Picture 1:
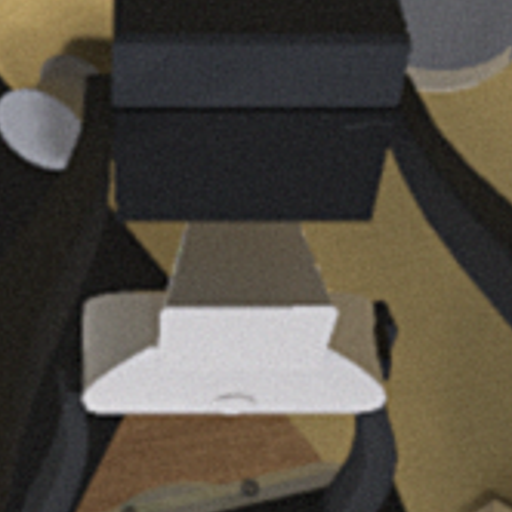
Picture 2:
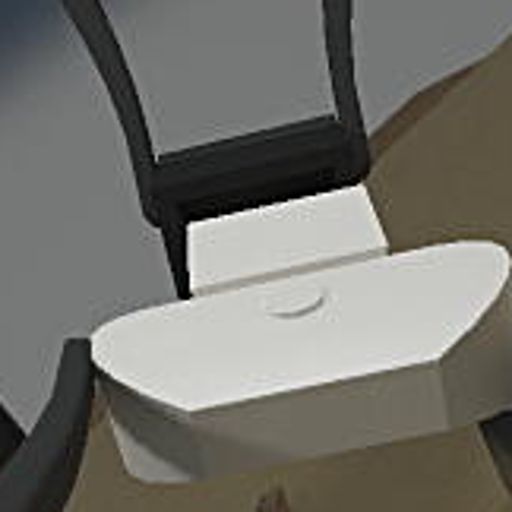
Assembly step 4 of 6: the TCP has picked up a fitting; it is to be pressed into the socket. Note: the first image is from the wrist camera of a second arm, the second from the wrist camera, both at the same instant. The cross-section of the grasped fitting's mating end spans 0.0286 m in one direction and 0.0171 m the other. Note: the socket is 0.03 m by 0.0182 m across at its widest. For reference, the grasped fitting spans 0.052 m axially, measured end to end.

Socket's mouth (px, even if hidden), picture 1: (237, 159)
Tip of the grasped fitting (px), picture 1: (246, 262)
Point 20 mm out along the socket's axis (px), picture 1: (229, 242)
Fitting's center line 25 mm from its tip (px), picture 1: (235, 328)
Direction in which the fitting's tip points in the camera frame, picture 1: [0.00, -0.59, -0.81]
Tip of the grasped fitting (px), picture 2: (284, 249)
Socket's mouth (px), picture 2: (265, 232)
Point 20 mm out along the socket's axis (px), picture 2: (270, 262)
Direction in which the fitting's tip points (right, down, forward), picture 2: [-0.02, -0.50, 0.87]
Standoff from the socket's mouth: 22.6 mm
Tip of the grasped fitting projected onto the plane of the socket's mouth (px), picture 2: (277, 217)
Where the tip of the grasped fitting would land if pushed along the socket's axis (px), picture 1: (257, 170)

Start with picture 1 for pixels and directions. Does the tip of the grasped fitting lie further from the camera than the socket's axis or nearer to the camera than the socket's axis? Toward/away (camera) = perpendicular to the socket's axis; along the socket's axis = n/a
Nearer

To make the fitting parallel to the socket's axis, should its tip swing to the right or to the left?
Left

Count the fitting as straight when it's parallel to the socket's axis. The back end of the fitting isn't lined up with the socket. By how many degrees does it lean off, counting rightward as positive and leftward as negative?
-2°

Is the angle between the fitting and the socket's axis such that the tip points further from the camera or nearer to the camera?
Nearer

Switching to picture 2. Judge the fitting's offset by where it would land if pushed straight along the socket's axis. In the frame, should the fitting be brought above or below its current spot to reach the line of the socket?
Below

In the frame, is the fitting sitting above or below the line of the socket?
Above

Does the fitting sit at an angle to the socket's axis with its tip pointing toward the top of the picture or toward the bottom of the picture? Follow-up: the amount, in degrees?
9° up

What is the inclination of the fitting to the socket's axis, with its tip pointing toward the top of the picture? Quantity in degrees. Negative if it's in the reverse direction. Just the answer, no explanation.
9
